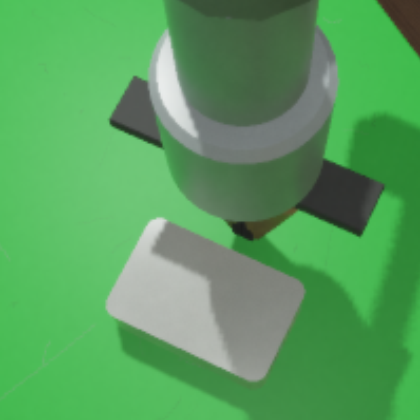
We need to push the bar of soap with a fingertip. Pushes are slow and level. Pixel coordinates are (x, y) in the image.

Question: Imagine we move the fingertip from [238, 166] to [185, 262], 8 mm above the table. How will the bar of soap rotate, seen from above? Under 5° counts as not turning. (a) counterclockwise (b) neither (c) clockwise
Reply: a

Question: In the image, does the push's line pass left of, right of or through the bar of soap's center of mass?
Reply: Left of it

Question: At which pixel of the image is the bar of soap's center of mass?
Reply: [207, 304]

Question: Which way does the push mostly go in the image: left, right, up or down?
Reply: down
